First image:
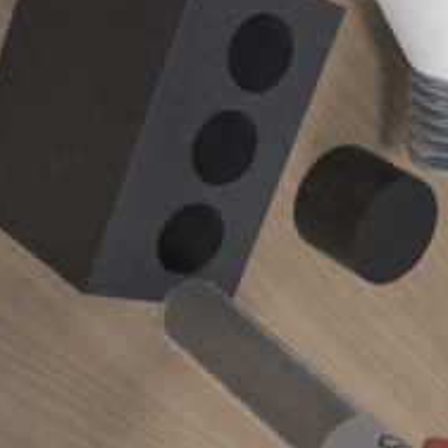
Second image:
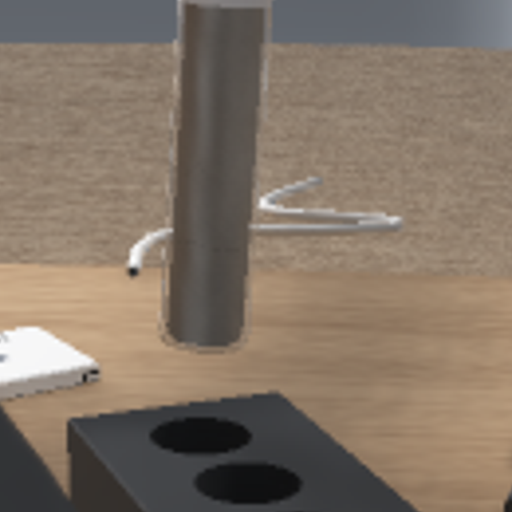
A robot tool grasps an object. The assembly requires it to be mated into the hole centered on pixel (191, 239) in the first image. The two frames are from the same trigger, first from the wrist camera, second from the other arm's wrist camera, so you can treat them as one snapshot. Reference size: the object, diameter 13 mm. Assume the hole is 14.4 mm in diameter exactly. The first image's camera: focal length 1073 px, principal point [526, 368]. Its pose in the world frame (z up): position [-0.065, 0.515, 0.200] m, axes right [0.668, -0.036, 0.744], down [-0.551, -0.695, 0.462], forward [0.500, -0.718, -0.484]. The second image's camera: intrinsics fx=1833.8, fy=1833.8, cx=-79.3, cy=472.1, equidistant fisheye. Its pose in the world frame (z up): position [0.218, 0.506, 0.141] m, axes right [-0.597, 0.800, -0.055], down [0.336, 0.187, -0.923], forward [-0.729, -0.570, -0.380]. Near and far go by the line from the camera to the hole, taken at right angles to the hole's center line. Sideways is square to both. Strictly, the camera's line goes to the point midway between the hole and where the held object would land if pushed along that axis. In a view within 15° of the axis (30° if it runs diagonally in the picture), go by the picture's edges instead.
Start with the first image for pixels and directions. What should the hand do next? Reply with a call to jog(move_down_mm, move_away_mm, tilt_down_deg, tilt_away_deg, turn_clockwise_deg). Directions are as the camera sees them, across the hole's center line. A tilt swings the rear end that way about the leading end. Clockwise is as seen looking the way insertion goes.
jog(-10.8, 0.2, -3, 4, 0)
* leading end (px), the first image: [187, 309]
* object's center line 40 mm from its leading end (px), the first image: [316, 422]
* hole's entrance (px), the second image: [200, 435]
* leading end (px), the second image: [203, 342]
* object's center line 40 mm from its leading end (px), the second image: [221, 67]
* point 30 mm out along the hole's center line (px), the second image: [200, 229]
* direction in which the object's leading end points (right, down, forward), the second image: [-0.02, 0.94, 0.34]
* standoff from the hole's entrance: 10.2 mm
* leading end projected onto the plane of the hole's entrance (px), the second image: [203, 408]
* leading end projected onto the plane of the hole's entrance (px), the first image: [154, 285]

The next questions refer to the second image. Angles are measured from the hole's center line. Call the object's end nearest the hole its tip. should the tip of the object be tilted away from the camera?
yes

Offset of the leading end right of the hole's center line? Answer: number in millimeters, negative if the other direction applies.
0.4
